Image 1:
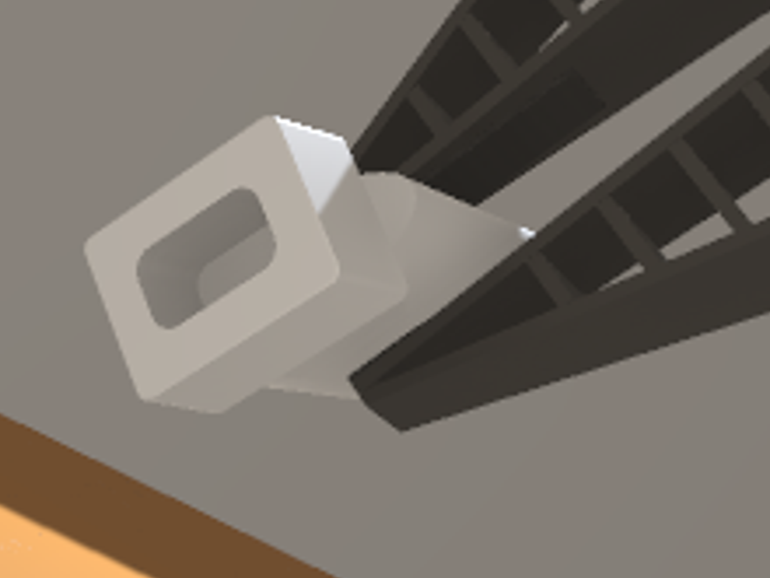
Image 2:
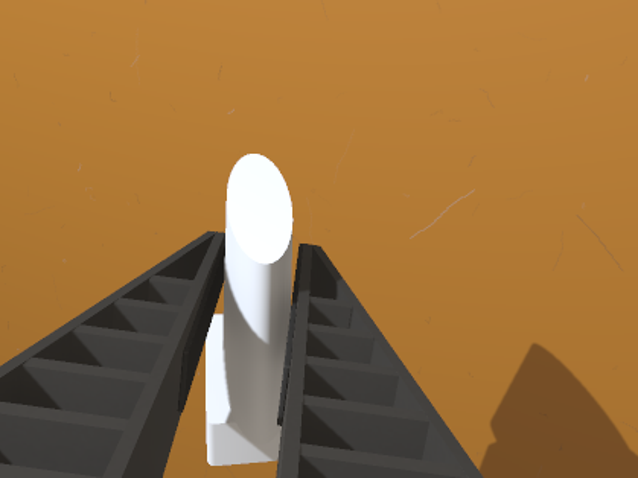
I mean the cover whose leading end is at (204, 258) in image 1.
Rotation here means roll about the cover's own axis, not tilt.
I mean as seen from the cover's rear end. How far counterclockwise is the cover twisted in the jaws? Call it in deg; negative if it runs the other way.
11.7
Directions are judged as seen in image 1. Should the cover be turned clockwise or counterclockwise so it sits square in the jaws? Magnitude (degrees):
counterclockwise, 11.7 degrees
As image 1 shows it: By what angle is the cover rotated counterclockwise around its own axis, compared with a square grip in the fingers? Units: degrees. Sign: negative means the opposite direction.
-11.7
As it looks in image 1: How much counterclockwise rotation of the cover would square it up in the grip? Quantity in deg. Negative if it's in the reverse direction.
11.7
